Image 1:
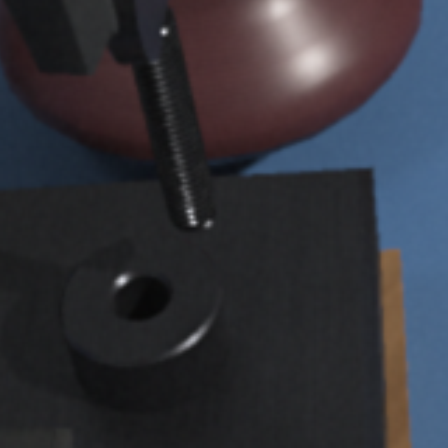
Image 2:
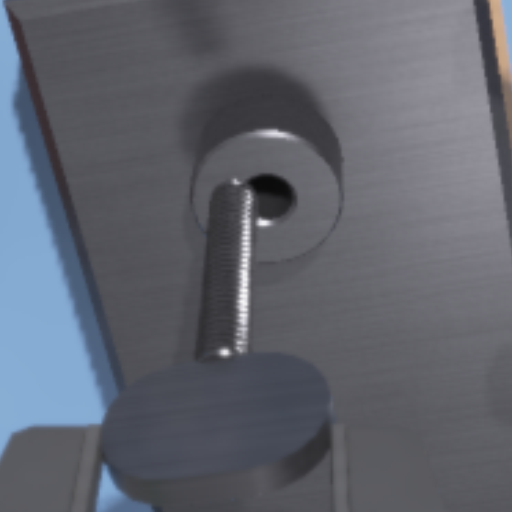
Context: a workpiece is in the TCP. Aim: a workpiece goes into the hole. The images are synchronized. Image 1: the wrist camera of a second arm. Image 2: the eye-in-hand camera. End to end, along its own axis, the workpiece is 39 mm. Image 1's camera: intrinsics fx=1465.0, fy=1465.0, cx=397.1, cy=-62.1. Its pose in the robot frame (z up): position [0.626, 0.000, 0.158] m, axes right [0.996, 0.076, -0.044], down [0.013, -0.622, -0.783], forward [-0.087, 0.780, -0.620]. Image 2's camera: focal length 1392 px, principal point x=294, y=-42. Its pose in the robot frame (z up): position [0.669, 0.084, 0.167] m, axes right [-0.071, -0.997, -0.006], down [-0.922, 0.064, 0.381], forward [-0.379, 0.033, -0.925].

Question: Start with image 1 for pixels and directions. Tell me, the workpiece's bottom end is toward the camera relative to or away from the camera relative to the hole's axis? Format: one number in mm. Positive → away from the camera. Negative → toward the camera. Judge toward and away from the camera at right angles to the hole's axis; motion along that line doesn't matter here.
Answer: +0.1
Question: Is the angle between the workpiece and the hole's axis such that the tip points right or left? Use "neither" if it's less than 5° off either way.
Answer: neither
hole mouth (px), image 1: x=140, y=295
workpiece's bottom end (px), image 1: x=193, y=214
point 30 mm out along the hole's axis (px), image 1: x=89, y=86
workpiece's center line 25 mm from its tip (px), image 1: x=150, y=29
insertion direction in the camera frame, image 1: [0.04, 0.78, 0.62]
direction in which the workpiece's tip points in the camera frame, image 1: [0.07, 0.78, 0.62]
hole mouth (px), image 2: x=266, y=200
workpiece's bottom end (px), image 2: x=234, y=199
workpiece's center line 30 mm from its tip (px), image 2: x=219, y=405
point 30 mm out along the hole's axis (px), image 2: x=258, y=381
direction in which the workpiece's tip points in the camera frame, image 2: [0.00, -0.40, 0.92]
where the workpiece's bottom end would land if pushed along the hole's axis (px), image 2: x=238, y=150
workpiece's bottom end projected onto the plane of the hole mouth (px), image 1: x=206, y=277
